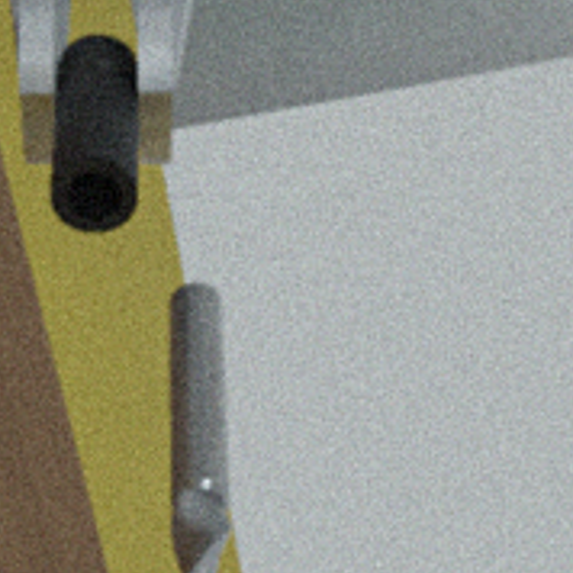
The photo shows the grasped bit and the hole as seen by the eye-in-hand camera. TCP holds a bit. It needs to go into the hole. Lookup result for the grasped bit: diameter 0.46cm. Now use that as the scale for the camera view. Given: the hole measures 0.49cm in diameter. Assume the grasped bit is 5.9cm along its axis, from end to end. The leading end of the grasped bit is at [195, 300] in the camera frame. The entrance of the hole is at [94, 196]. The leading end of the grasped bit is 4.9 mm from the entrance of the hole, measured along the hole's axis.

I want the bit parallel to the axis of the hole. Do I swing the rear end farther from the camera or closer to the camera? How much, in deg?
closer, 2 degrees
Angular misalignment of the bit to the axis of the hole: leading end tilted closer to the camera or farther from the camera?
closer
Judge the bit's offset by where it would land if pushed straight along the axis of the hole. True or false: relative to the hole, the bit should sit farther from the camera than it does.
False
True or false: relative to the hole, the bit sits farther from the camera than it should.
True
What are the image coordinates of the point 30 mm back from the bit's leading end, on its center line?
[201, 537]
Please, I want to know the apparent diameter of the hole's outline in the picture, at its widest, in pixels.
56 px
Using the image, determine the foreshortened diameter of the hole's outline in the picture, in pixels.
48 px
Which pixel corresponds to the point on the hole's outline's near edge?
[93, 172]
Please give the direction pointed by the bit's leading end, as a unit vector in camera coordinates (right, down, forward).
[-0.01, -0.62, 0.78]
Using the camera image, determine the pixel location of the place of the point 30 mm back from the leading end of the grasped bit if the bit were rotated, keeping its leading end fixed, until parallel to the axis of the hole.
[204, 529]
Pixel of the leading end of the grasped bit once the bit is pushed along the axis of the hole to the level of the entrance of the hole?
[194, 268]
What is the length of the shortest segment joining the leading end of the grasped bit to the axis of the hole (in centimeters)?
1.15 cm
